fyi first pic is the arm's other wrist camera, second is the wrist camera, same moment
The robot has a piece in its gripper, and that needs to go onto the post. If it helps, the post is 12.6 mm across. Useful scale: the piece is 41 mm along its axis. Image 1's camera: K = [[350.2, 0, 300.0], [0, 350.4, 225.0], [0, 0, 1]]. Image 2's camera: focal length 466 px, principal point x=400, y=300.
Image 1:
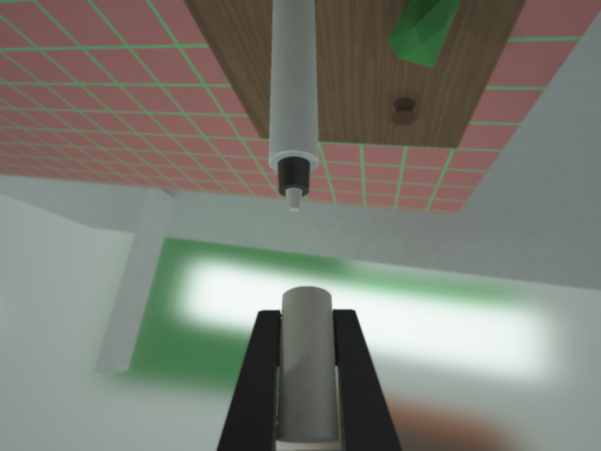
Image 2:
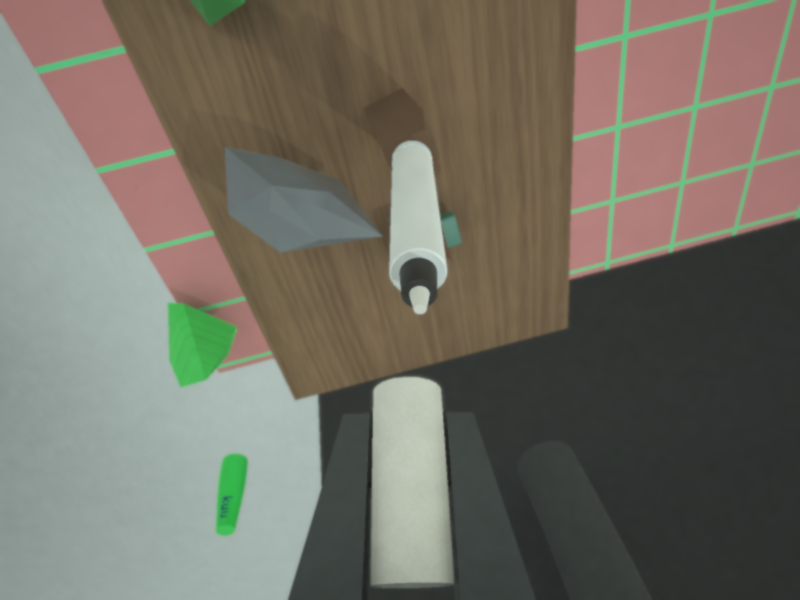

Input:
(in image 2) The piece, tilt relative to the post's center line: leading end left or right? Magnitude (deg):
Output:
0°
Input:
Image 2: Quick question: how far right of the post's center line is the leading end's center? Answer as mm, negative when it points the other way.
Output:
-4.3
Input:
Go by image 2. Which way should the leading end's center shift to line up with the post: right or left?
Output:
right
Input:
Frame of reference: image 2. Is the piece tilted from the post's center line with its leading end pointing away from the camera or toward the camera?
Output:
toward
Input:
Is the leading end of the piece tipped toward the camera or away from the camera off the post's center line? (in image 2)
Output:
toward
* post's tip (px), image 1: x=293, y=209
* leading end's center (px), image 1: x=306, y=296
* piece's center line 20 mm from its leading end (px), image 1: x=307, y=358
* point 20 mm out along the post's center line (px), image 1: x=293, y=263
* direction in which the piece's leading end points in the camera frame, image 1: [0.01, -0.81, 0.59]
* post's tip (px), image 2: x=420, y=309
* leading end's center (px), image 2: x=407, y=390
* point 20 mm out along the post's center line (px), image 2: x=422, y=357
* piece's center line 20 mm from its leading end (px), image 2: x=409, y=474
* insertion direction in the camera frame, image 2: [0.00, -0.63, 0.78]
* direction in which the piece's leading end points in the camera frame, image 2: [-0.02, -0.82, 0.57]
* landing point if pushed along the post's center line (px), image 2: x=405, y=309
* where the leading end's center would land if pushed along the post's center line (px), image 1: x=305, y=209
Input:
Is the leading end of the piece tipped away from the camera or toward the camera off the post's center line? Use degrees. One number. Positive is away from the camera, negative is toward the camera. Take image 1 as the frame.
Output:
17
